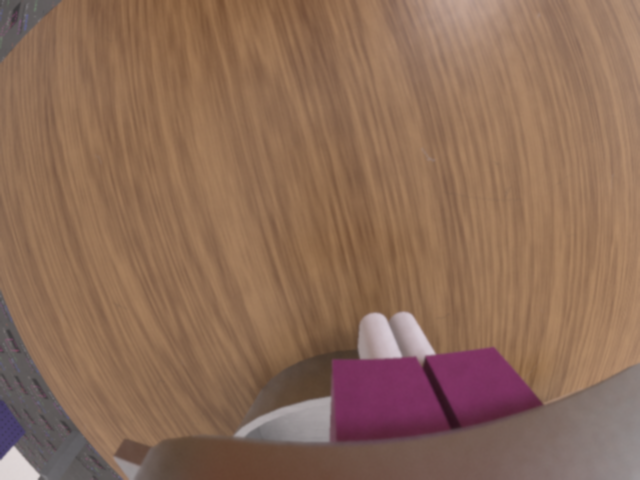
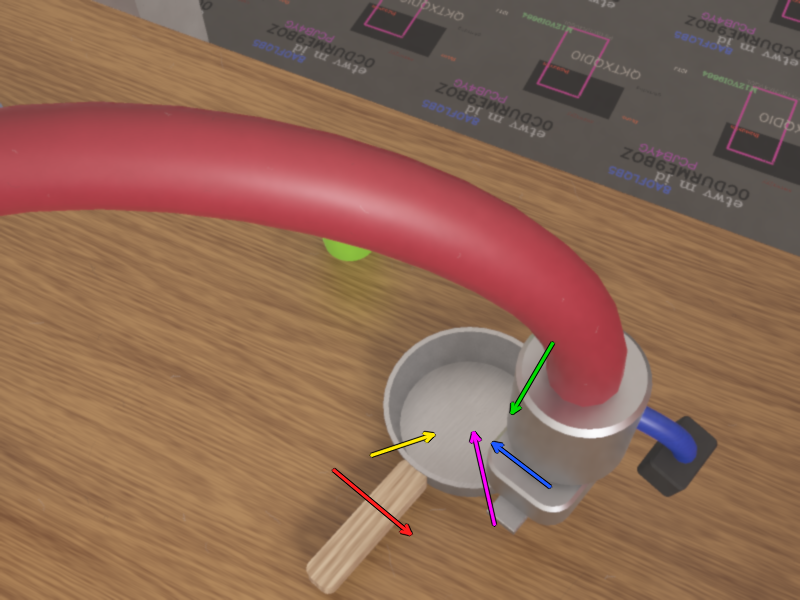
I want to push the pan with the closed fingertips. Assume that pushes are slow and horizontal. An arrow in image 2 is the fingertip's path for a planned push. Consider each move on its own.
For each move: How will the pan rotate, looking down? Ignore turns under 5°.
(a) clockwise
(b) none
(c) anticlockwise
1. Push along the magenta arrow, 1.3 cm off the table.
c
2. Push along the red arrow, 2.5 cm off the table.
c
